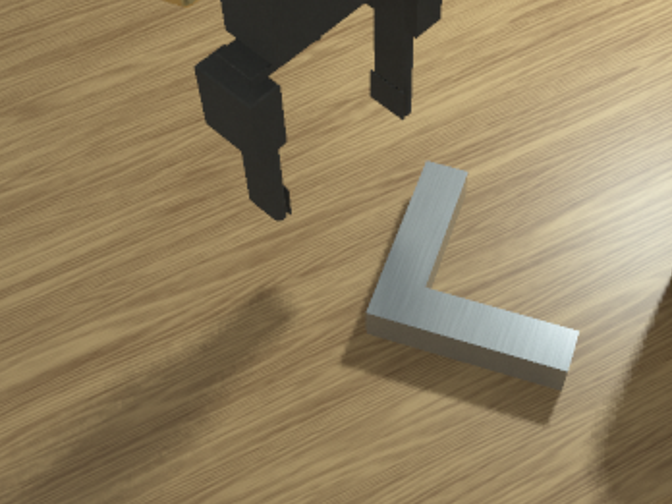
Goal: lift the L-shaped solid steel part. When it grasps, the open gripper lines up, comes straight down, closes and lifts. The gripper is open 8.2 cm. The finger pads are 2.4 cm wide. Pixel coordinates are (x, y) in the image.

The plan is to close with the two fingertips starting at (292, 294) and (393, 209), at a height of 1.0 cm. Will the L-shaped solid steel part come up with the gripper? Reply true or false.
false
